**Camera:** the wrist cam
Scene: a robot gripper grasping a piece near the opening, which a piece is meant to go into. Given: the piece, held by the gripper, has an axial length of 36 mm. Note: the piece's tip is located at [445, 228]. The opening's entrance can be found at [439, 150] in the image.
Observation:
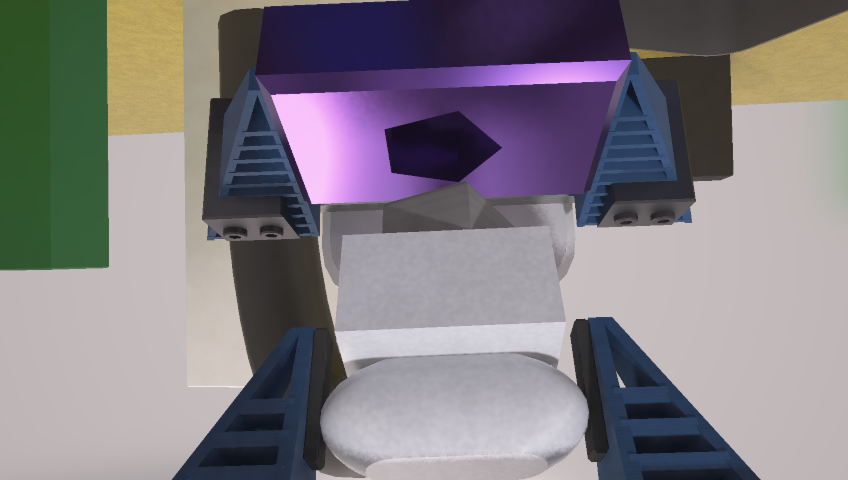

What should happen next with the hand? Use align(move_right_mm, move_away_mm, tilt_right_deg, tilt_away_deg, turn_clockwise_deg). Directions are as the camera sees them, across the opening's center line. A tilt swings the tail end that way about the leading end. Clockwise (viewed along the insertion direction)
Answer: align(-0.5, 8.0, 0, 12, 0)
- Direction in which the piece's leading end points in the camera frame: [-0.02, -0.76, 0.65]
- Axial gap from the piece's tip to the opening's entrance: 19.7 mm
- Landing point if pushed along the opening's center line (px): [441, 120]
